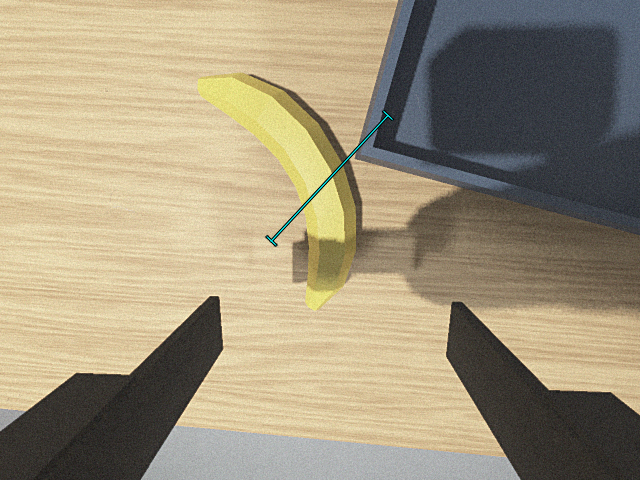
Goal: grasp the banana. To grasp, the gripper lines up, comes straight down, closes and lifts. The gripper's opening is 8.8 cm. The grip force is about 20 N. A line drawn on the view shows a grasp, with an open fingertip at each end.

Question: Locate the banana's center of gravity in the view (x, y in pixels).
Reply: (303, 182)

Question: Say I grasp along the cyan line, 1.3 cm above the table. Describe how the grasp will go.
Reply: A finger hits the tray on the way in.
